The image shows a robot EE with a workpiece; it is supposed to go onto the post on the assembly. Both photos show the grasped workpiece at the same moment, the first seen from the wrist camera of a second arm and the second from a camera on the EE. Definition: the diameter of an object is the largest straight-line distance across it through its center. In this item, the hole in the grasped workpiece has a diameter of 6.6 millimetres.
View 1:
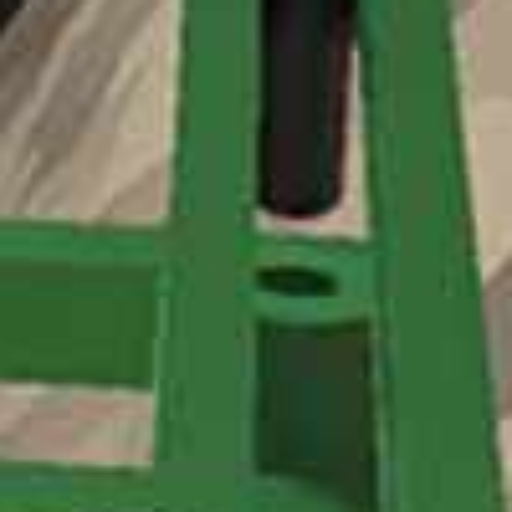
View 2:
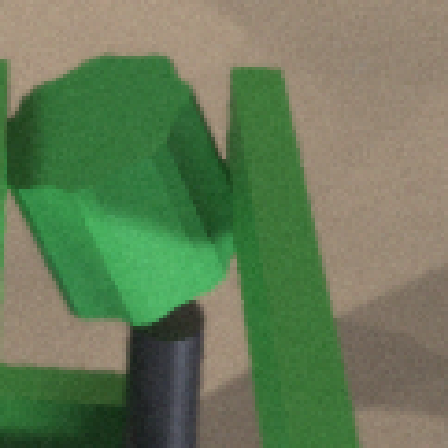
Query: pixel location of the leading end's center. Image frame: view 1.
(297, 281)
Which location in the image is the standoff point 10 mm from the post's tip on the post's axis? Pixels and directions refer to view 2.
(171, 212)
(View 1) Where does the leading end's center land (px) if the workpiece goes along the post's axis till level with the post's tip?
(301, 202)
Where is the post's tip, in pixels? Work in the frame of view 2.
(166, 315)
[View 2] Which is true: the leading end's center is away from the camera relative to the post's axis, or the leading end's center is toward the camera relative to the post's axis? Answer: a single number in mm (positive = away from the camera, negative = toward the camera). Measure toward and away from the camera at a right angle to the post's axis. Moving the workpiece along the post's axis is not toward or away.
0.4
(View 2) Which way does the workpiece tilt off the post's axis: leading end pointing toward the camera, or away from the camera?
away
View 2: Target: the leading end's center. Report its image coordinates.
(151, 251)
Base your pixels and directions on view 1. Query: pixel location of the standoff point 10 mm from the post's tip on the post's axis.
(286, 319)
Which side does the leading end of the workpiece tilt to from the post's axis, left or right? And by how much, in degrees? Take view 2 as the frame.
right, 23°
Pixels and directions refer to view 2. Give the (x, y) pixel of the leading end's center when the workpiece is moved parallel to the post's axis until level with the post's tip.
(148, 310)
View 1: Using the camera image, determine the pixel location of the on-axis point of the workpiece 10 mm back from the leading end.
(286, 445)
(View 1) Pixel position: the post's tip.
(293, 187)
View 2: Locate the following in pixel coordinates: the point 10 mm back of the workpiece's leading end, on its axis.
(106, 154)
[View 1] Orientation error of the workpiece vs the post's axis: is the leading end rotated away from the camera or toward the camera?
away
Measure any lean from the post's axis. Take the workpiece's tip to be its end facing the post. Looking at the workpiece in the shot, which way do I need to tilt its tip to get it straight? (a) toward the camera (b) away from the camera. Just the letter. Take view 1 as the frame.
a
